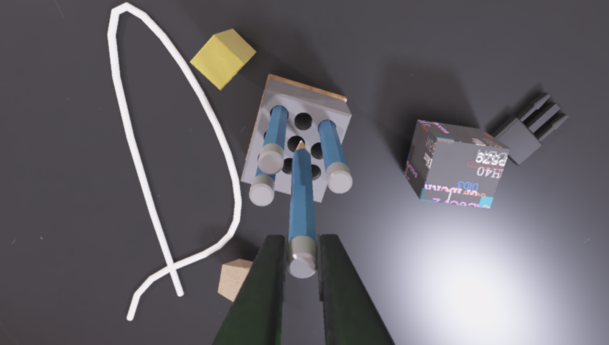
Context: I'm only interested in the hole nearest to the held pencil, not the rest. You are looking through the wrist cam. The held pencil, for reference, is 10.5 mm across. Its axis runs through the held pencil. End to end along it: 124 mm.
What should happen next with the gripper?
Swing the held pencil's rear end 3 degrees to the near side, pivoting on its leading end. Move the held pencil 3.1 mm left and 2.9 mm to the far side. Then push it straight in.
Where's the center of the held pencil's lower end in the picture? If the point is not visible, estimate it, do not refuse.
(301, 141)
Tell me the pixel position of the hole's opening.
(296, 144)
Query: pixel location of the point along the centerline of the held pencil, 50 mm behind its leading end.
(301, 175)
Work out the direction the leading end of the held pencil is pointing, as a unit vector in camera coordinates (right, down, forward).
[-0.02, -0.42, 0.91]
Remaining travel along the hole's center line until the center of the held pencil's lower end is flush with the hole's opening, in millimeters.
3.3 mm
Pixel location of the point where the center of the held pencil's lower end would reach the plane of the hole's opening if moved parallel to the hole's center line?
(301, 139)
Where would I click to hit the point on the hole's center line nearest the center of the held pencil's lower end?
(296, 145)
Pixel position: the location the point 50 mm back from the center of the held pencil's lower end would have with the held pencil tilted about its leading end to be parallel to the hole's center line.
(302, 171)
